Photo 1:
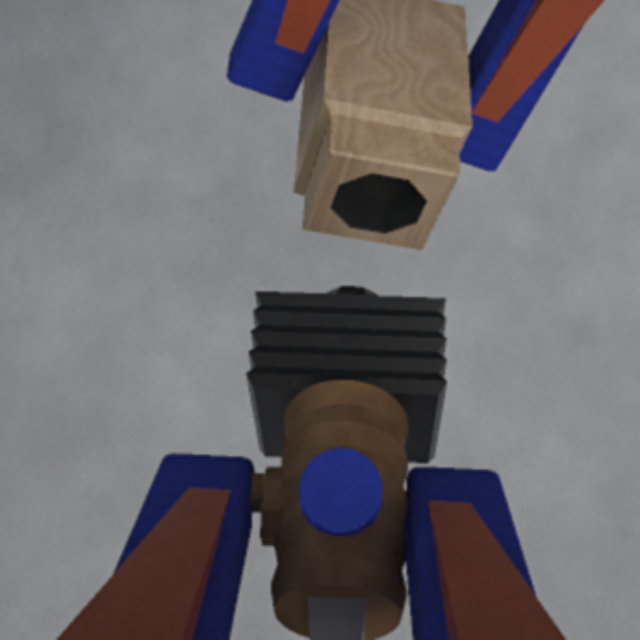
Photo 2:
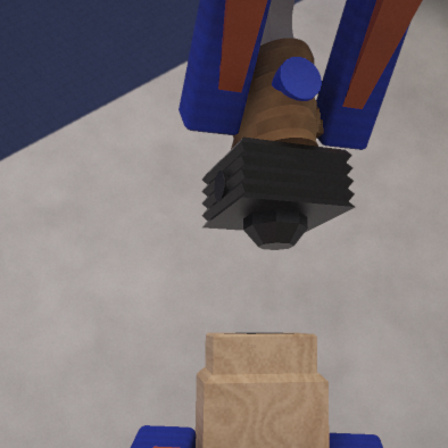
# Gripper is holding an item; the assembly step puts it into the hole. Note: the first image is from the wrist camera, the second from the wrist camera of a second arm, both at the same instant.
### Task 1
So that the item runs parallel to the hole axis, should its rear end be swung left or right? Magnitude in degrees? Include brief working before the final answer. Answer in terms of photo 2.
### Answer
Tip at (276, 246)
30 mm back along its center line: (271, 98)
If it were straight, that would be at (276, 93)
The difference has a component of 4.9 px left
At about 5.07 px/mm, that's 4.9 / 5.07 = 1.0 mm
Its rear end leans asin(1.0 / 30) = 2° that way, so its tip points right
Answer: 2° right

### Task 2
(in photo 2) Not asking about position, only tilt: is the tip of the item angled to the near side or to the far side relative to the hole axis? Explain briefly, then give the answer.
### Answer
If it were straight, the item would be seen about 96° from end-on
It's seen about 102° from end-on
Its rear end leans 102 - 96 = 6° to the far side, so its tip points to the near side
Answer: Near side

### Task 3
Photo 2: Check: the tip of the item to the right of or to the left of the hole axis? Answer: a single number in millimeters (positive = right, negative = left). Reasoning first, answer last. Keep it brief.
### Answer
Tip at (276, 246), hole at (258, 333)
Gap along the axis ≈ 15.9 mm
Pushed straight in, it lands at (276, 333)
Its miss has a component of 18.0 px right
Scale that way ≈ 5.48 px/mm
Offset = 18.0 / 5.48 = 3.3 mm
Answer: 3.3
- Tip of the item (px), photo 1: (352, 297)
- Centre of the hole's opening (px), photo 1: (378, 204)
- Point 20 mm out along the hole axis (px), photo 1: (375, 331)
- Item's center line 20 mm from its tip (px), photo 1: (344, 455)
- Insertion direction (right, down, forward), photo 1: [0.03, -0.71, 0.70]
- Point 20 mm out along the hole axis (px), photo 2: (258, 224)
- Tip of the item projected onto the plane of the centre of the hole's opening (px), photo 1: (356, 198)

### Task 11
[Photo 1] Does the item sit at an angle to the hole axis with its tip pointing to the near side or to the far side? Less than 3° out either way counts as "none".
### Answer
Near side

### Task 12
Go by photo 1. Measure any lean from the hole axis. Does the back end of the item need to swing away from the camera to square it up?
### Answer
No
